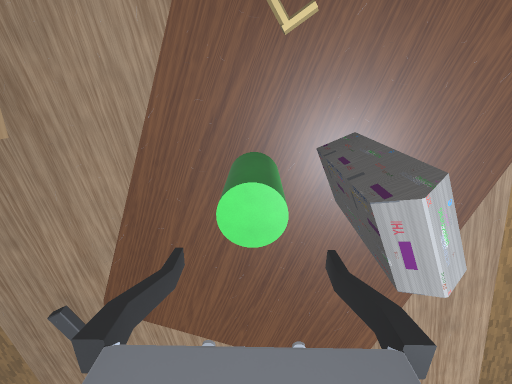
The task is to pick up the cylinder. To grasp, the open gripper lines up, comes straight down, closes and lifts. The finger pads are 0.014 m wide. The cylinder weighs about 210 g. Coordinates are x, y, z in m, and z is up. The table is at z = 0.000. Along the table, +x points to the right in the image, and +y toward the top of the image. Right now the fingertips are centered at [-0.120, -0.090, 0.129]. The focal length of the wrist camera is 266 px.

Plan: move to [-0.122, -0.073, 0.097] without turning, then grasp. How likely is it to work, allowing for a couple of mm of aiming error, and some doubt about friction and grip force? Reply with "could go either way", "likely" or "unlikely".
could go either way
